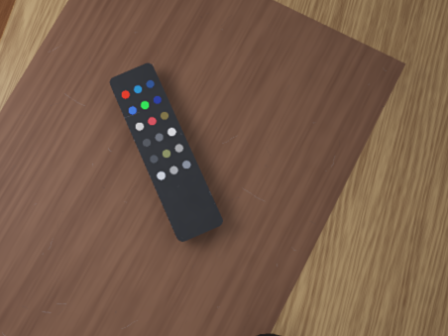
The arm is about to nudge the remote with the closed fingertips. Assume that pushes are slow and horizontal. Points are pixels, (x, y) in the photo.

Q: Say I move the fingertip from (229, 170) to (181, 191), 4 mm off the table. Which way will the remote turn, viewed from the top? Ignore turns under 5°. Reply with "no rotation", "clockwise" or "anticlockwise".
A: clockwise
